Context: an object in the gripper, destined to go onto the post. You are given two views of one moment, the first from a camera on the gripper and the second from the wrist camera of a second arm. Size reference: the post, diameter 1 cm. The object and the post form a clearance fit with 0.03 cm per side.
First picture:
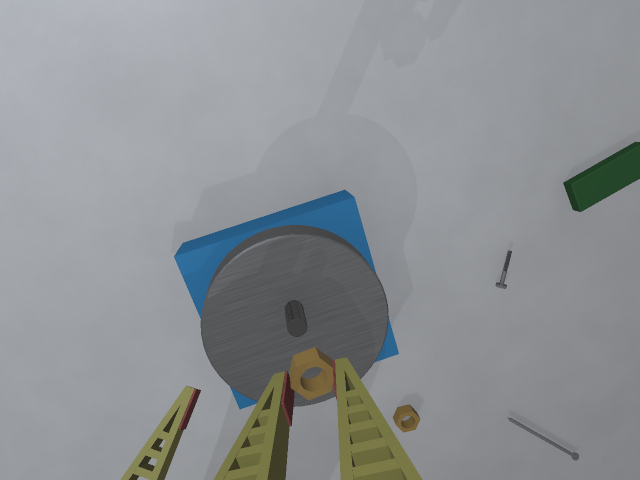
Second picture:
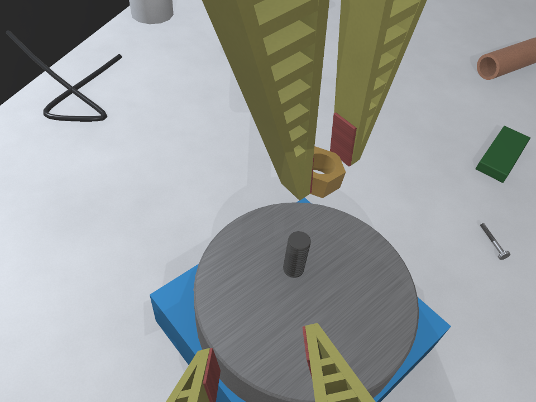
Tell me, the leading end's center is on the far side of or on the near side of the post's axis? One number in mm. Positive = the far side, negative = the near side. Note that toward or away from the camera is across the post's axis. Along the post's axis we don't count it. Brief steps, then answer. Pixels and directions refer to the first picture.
The first picture: leading end at (310, 367), post at (297, 328)
The second picture: leading end at (316, 180), post at (299, 239)
Let g be the gap along the axis, d the offset away from the first picture's camera, and s the offset to the right in the first picture
s ≈ 2.1 mm
In the first picture it looks 16.0 mm out along the axis: 0.46 g + 0.89 d - 0.01 s = 16.0
In the second picture it looks 22.8 mm out along the axis: 0.6 g - 0.57 d + 0.57 s = 22.8
Solving: g = 35.6 mm, d = -0.4 mm
=> -0.4
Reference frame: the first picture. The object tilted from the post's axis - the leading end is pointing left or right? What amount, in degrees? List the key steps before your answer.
Leading end at (310, 367)
10 mm back along its center line: (314, 381)
If it were straight, that would be at (313, 381)
The difference has a component of 1.6 px right
At about 2.66 px/mm, that's 1.6 / 2.66 = 0.6 mm
Its back end leans asin(0.6 / 10) = 3° that way, so its leading end points left
=> left, 3 deg
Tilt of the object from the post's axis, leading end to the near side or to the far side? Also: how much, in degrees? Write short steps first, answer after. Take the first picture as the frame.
Leading end at (310, 367)
10 mm back along its center line: (314, 381)
If it were straight, that would be at (313, 381)
The difference has a component of 0.5 px to the far side
At about 2.3 px/mm, that's 0.5 / 2.3 = 0.2 mm
Its back end leans asin(0.2 / 10) = 1° that way, so its leading end points to the near side
=> near side, 1 deg
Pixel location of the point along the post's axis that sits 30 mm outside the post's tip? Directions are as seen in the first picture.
(303, 361)
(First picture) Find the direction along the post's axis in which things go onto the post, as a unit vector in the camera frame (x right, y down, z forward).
[-0.13, -0.26, 0.96]
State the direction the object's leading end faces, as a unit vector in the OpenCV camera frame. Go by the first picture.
[-0.20, -0.27, 0.94]
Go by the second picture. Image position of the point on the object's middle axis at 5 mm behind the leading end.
(318, 170)
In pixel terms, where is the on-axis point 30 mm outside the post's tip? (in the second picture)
(309, 193)
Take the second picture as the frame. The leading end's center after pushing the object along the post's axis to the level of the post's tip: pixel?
(303, 237)
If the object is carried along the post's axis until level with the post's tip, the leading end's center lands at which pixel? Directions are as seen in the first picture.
(301, 326)
